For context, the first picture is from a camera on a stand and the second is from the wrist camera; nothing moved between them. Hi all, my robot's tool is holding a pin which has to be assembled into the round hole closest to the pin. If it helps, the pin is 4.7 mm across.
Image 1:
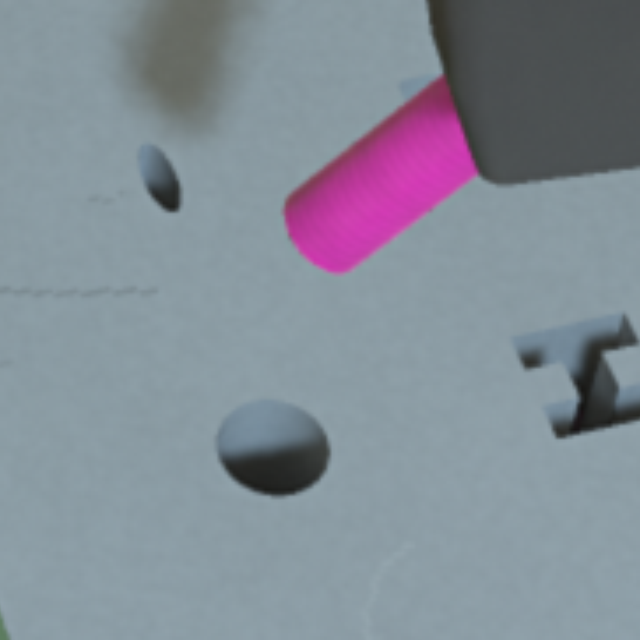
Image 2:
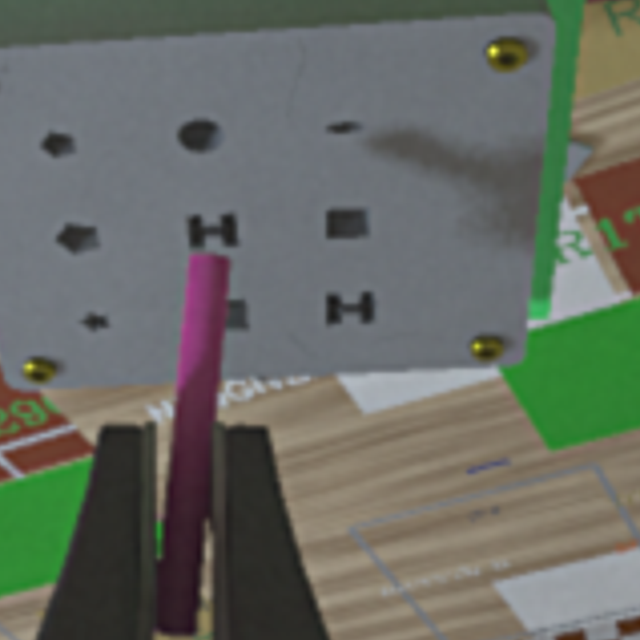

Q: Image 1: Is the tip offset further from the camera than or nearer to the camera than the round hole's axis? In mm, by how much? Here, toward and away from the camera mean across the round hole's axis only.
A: further, 1 mm
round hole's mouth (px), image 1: [273, 447]
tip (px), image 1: [317, 234]
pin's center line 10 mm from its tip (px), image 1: [453, 129]
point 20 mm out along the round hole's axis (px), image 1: [324, 212]
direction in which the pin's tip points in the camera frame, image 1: [-0.56, 0.53, 0.64]
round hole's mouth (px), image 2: [201, 136]
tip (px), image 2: [210, 255]
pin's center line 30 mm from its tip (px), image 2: [180, 571]
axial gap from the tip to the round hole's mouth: 17 mm
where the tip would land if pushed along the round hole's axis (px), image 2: [208, 138]
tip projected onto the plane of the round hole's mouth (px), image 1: [274, 431]
